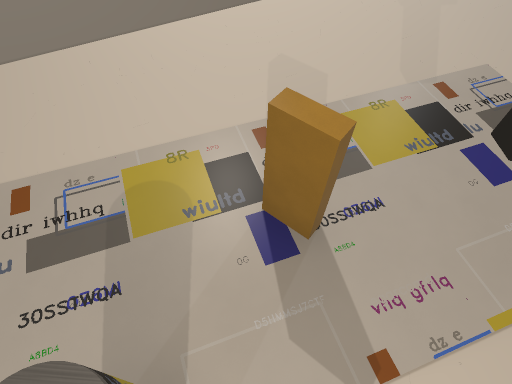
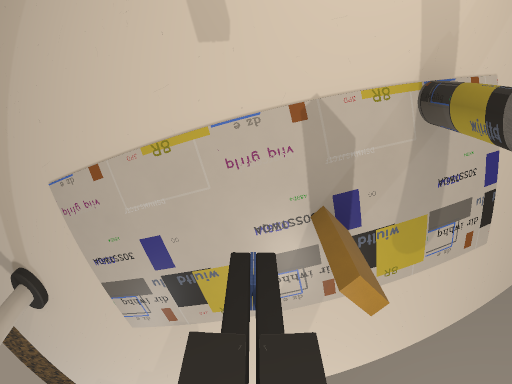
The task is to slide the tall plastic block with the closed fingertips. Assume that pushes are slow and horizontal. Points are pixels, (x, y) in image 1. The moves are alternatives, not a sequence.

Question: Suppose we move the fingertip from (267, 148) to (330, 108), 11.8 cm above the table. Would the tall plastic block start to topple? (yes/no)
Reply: yes

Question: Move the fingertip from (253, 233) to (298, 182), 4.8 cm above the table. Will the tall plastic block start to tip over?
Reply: Yes.
